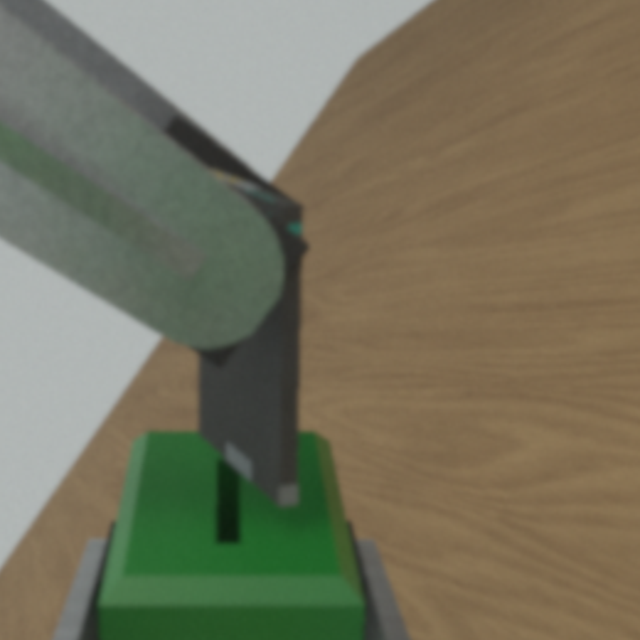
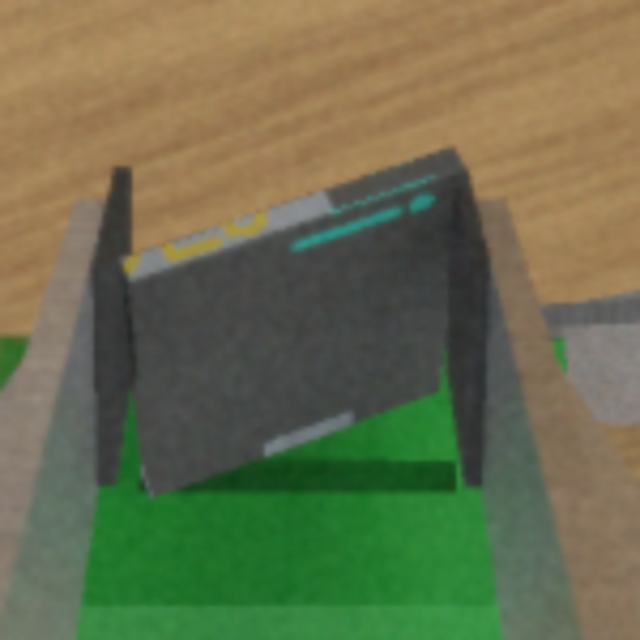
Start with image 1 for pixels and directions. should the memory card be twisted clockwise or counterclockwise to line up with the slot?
clockwise
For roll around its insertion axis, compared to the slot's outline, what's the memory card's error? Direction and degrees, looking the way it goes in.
Counterclockwise 22°
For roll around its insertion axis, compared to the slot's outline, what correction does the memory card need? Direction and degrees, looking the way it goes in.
Clockwise 22°
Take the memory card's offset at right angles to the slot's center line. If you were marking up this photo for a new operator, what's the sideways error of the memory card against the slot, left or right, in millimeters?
Right, 2 mm
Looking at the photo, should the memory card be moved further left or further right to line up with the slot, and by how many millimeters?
Further left, 2 mm
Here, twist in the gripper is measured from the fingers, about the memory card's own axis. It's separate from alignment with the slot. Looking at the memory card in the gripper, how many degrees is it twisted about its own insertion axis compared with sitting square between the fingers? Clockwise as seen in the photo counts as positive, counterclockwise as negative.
-22°
